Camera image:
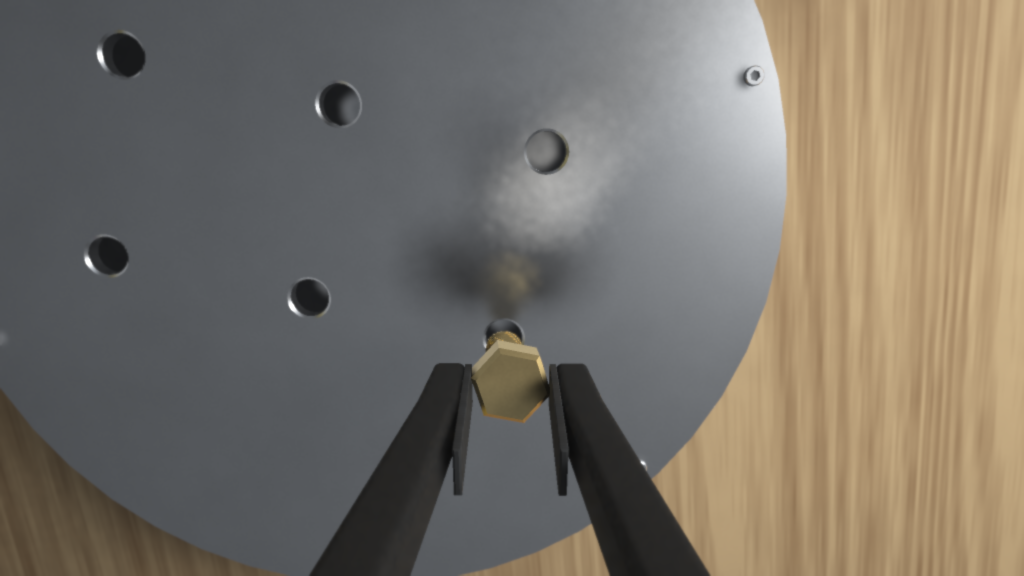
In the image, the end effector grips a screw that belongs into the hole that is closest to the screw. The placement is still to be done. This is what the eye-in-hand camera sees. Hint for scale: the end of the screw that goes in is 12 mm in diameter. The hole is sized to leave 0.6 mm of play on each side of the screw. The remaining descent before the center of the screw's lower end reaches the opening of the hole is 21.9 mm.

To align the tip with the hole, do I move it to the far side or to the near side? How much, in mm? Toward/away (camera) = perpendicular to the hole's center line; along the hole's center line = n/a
Far side, 3.8 mm
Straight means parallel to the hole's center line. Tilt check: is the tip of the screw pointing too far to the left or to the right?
left
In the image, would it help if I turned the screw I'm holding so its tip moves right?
Yes
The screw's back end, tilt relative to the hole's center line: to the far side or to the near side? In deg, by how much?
Near side, 3 deg
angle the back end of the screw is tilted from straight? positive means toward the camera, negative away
+3°
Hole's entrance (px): (503, 338)
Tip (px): (503, 348)
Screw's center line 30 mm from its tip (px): (510, 378)
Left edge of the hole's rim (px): (485, 338)
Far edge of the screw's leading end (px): (504, 366)
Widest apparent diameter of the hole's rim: 38 px
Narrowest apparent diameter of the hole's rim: 36 px
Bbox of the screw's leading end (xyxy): [485, 331, 521, 366]
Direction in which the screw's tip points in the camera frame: [-0.07, -0.17, 0.98]
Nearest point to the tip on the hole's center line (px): (503, 360)
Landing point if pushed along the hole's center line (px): (503, 328)
